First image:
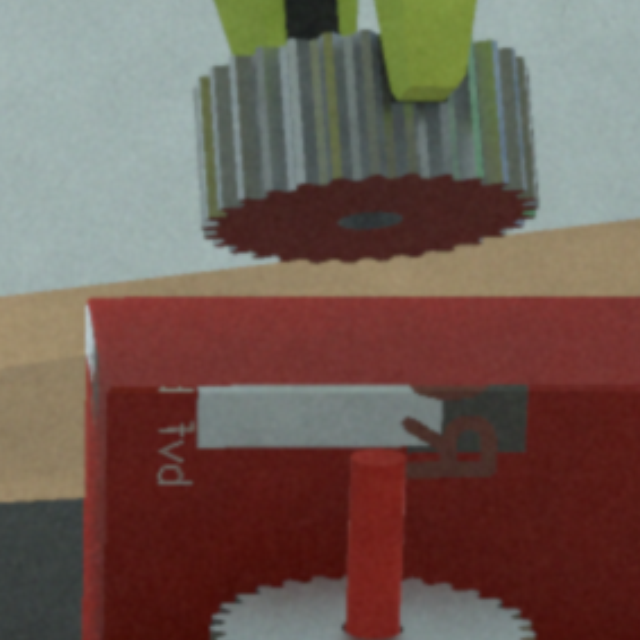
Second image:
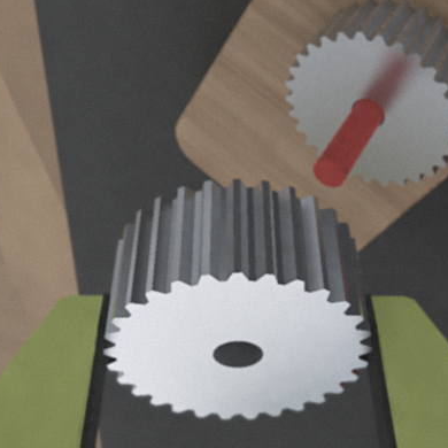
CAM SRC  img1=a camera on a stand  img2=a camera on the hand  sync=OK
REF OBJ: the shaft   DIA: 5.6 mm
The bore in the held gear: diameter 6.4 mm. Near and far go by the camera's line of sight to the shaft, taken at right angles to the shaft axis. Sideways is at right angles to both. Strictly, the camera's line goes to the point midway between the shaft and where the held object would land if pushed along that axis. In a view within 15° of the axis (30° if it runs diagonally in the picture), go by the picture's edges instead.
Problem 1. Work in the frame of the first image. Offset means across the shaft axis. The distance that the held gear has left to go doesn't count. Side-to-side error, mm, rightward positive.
-1.6 mm

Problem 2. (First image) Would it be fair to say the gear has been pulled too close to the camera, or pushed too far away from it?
pulled

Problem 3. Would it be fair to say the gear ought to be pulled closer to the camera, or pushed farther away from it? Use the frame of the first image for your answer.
pushed

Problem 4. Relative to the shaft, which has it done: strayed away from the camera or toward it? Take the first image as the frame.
toward

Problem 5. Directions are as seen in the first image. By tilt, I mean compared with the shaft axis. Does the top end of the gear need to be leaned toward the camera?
Yes

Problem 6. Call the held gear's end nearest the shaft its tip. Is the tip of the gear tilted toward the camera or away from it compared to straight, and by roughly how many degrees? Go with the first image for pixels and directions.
Toward the camera, 29°

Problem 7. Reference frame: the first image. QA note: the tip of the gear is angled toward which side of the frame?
Right

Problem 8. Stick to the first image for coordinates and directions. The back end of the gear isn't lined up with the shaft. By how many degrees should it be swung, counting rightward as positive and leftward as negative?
+6°

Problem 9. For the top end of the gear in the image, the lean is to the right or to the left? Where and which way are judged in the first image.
left
